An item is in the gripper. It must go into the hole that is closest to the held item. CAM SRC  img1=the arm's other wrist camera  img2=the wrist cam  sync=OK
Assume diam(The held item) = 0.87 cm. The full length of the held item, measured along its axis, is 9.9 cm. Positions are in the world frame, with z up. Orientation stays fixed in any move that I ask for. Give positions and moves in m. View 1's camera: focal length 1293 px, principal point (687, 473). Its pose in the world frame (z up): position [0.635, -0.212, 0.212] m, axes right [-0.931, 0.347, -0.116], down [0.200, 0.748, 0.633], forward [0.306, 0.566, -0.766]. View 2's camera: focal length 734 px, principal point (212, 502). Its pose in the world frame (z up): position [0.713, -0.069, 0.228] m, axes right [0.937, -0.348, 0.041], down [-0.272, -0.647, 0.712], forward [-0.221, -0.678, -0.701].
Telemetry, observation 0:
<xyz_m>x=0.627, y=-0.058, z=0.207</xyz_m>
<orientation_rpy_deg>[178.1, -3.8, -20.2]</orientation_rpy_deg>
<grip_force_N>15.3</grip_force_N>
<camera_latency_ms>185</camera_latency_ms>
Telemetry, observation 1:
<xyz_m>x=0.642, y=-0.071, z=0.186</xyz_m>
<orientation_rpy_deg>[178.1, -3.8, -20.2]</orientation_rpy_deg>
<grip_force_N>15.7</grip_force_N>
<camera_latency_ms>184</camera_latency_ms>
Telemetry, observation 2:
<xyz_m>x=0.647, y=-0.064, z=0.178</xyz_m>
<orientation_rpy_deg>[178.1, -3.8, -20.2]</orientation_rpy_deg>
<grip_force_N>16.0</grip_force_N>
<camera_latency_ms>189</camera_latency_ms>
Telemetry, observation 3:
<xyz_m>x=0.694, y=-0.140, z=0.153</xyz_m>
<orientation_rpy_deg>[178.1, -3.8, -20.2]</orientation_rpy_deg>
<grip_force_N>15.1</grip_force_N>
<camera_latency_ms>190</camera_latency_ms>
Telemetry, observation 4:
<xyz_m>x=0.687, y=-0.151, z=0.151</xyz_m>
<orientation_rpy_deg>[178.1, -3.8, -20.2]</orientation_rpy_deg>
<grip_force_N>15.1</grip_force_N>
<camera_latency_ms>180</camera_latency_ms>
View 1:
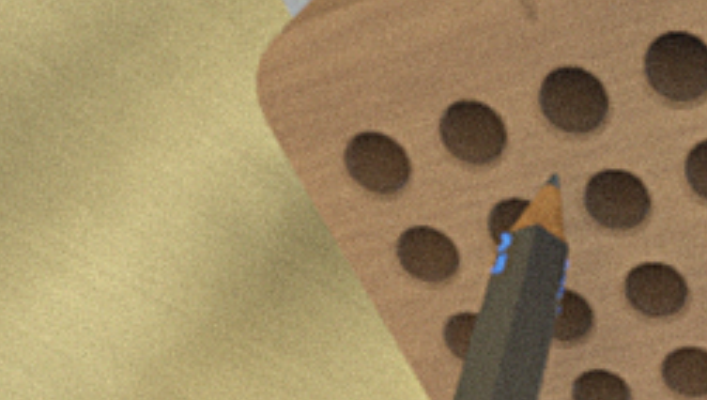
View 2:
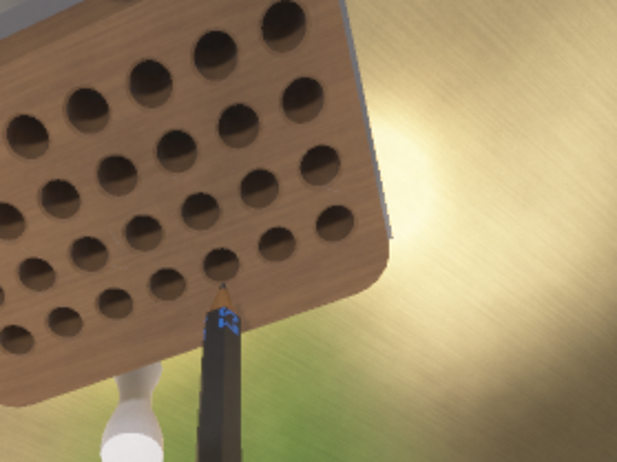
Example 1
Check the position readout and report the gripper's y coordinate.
-0.151
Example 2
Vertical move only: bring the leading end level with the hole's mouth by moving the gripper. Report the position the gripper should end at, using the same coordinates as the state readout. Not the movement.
x=0.687, y=-0.151, z=0.137
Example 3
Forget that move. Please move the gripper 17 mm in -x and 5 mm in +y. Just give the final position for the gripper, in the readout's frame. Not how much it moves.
x=0.670, y=-0.146, z=0.151
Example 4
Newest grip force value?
15.1 N
